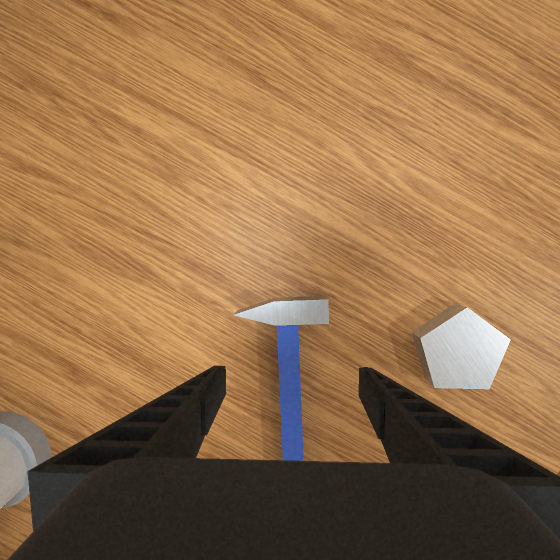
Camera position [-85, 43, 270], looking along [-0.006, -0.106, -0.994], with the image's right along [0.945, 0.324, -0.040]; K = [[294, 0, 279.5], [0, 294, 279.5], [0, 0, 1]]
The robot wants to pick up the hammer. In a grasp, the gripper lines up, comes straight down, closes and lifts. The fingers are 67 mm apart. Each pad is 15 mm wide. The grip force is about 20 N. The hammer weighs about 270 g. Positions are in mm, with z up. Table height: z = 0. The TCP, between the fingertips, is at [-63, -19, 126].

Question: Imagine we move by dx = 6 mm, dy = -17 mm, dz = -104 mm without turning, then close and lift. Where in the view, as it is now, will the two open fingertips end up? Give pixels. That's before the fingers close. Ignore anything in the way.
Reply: [252, 347] and [330, 348]

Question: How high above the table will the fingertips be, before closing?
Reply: 23 mm

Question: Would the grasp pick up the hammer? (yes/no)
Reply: no
